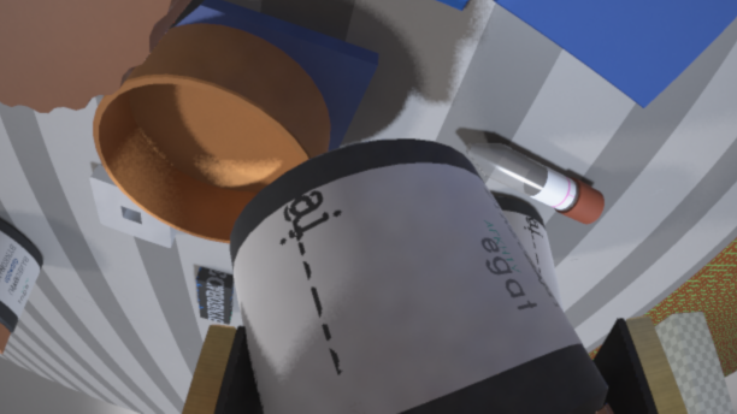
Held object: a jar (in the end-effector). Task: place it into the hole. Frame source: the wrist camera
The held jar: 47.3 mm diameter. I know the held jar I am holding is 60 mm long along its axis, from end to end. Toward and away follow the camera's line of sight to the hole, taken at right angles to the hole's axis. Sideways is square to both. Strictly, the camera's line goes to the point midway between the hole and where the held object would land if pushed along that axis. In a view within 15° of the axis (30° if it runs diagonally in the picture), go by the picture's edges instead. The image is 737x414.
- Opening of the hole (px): [199, 176]
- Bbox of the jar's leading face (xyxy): [239, 139, 463, 281]
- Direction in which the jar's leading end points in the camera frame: [-0.36, -0.63, 0.69]
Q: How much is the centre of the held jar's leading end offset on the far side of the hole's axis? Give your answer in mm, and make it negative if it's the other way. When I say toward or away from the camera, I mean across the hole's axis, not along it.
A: -17.4
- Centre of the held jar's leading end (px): [357, 223]
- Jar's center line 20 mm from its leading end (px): [394, 319]
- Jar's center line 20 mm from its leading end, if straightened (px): [349, 322]
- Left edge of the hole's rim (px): [99, 142]
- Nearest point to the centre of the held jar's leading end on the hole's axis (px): [180, 225]
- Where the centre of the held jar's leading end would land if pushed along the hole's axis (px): [361, 168]
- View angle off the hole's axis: 54°
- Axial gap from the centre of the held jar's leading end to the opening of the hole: 13.9 mm
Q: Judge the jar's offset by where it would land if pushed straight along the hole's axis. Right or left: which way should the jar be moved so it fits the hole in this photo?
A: left
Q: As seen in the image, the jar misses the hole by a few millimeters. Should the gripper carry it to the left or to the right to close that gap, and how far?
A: To the left, 33.4 mm
